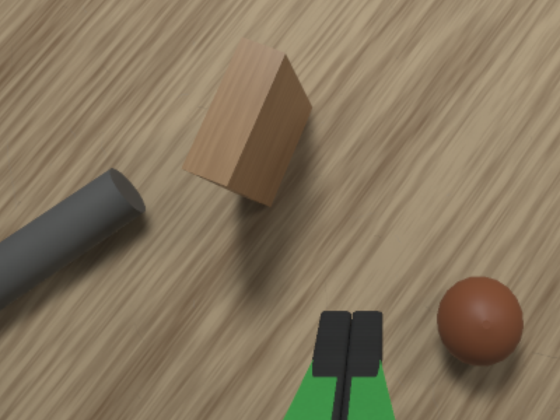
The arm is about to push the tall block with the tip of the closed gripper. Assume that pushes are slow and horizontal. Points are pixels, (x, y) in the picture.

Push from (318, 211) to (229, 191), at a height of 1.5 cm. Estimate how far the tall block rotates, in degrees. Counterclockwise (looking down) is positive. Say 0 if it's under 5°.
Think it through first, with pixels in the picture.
In the picture, it goes mostly left.
The center of mass is at (257, 132). Projected to the push's height, it's at (270, 144).
The push's line passes below the center of mass.
Pushing left, below the center of mass, turns it clockwise.
Answer: -35
